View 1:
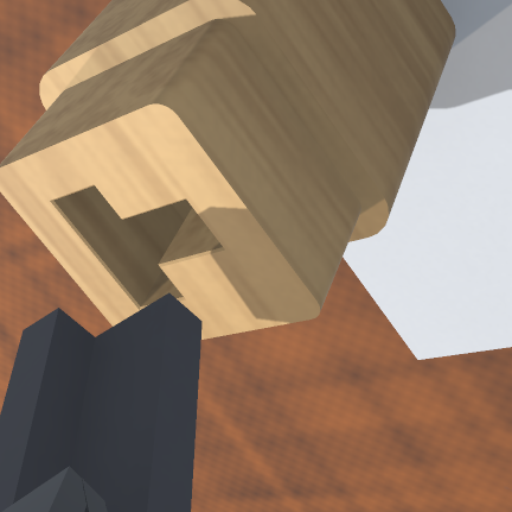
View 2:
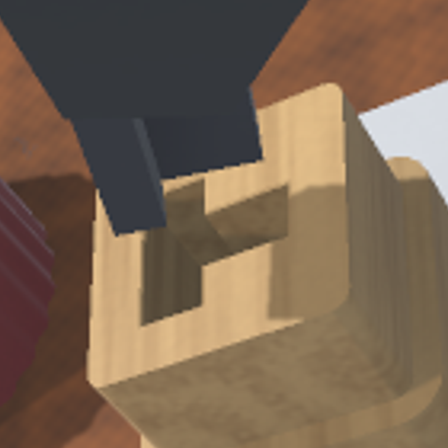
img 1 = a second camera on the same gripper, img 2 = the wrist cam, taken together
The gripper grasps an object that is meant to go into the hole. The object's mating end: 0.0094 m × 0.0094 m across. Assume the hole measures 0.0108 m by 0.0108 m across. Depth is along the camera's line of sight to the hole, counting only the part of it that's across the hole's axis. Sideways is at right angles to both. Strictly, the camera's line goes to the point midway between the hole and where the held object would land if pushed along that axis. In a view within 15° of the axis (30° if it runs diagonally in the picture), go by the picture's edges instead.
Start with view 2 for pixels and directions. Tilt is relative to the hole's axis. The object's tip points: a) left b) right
a
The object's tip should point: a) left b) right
b
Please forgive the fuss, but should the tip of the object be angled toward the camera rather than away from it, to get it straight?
Yes
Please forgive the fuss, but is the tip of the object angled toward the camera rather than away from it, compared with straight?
No
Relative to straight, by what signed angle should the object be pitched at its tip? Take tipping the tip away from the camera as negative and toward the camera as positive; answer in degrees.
+16°
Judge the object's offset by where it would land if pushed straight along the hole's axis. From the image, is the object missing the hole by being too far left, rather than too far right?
No
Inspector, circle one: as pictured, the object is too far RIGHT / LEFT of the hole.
Right
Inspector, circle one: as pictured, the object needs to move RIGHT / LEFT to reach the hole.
Left
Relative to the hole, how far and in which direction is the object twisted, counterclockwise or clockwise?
It's twisted 4° counterclockwise.
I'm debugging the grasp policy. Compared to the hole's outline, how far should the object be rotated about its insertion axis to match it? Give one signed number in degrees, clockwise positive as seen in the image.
4°
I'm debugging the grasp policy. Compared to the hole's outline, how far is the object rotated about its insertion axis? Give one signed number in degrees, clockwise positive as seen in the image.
-4°
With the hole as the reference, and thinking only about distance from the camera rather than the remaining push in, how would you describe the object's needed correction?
Further from the camera
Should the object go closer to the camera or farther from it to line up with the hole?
Farther
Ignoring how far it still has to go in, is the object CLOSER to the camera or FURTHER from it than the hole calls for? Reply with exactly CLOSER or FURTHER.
CLOSER
